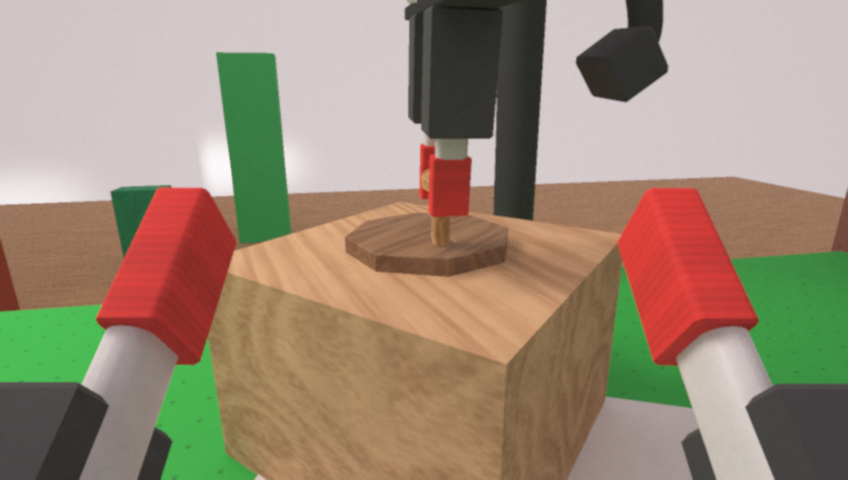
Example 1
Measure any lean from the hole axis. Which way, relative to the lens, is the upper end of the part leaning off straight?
Toward the lens
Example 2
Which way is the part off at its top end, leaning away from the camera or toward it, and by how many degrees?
Toward the camera, 15.8°
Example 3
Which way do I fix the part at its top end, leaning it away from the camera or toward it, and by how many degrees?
Away from the camera, 15.8°
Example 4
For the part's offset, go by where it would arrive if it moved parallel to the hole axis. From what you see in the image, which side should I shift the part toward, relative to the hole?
The right
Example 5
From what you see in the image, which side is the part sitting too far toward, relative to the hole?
The left
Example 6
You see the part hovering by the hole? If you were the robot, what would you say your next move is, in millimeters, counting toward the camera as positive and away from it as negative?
-7.9 mm
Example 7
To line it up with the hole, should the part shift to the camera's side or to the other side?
the other side
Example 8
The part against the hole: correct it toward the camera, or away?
away
